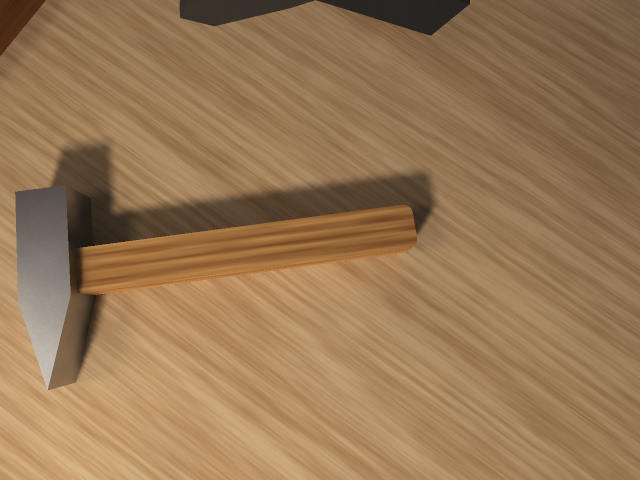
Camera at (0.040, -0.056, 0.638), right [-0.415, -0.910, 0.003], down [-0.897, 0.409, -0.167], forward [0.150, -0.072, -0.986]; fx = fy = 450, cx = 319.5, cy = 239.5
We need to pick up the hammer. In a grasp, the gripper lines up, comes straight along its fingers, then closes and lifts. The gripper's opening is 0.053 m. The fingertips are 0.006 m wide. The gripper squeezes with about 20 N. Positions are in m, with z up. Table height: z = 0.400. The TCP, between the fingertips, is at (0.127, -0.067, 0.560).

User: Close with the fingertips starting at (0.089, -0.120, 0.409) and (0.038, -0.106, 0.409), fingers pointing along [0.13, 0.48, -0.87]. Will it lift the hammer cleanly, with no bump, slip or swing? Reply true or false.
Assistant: false
